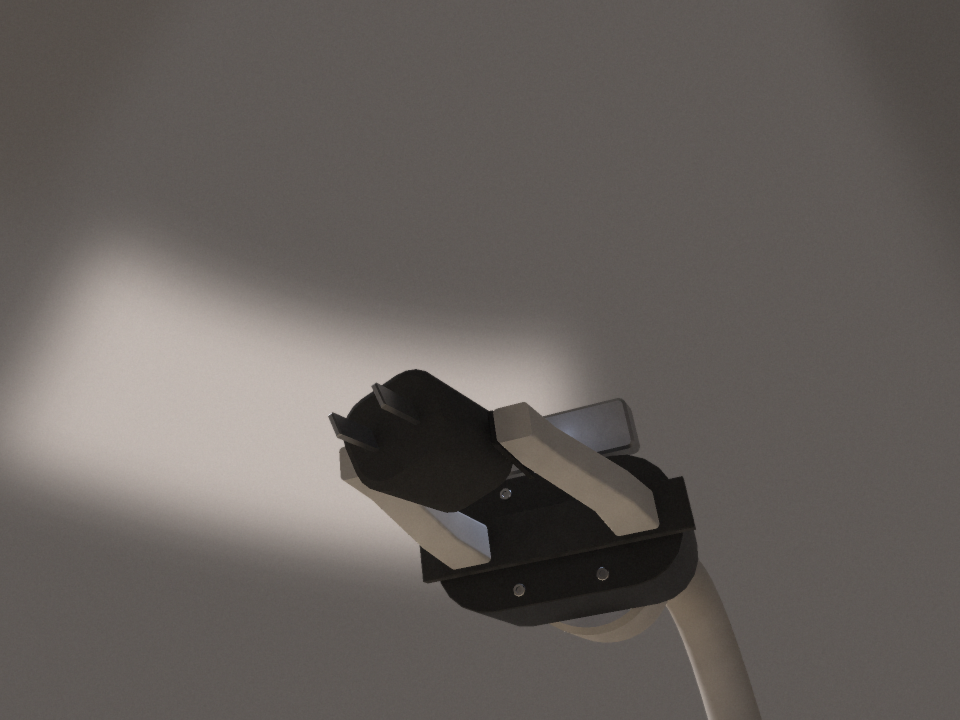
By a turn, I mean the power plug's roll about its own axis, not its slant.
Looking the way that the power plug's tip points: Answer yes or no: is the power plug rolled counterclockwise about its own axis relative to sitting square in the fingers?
no
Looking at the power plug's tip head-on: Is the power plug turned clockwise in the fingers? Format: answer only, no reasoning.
no
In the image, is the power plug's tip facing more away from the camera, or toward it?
toward
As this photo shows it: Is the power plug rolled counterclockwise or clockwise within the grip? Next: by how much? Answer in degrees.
counterclockwise, 18 degrees
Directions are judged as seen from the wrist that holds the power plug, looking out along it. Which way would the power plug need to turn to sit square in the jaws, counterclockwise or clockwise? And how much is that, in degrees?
counterclockwise, 18 degrees
